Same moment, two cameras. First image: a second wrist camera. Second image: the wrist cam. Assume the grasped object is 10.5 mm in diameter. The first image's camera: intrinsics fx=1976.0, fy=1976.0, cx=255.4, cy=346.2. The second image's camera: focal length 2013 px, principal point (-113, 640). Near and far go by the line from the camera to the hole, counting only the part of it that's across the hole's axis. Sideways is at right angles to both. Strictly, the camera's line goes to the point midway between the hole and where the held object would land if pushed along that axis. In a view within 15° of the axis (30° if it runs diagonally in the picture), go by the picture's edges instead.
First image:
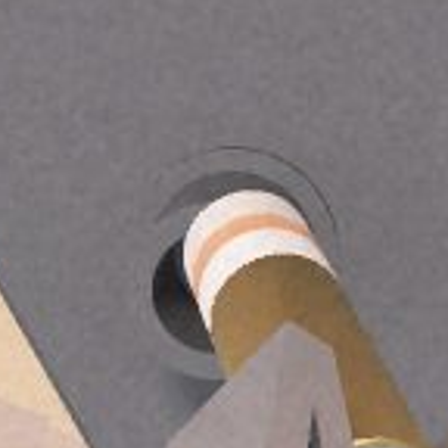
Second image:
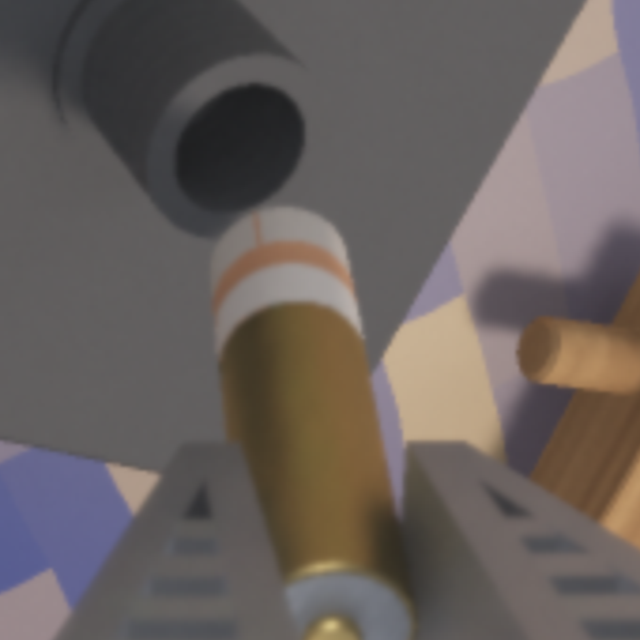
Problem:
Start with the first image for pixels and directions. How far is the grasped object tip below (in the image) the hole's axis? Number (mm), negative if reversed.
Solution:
-5.3
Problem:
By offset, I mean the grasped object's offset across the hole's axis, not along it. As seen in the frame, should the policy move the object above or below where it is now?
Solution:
Below
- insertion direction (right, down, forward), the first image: [0.09, -0.25, 0.96]
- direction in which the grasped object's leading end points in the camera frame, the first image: [-0.18, -0.41, 0.89]
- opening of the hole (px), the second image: (240, 149)
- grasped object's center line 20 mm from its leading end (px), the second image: (298, 411)
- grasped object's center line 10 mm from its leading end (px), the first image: (269, 298)
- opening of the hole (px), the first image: (215, 292)
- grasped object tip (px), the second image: (277, 265)
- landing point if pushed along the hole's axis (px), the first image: (254, 231)
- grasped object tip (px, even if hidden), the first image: (246, 250)
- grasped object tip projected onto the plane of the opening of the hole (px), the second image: (240, 220)
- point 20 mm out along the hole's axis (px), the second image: (345, 270)
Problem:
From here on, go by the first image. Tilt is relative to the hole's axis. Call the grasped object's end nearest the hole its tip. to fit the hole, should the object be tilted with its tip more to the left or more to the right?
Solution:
right
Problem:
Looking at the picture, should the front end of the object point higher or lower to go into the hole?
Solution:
lower
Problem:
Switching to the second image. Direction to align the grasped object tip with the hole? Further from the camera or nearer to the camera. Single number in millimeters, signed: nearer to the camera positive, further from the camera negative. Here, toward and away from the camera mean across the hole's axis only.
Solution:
5.3
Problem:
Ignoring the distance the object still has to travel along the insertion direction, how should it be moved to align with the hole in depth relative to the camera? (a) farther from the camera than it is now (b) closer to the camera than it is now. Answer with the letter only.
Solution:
b
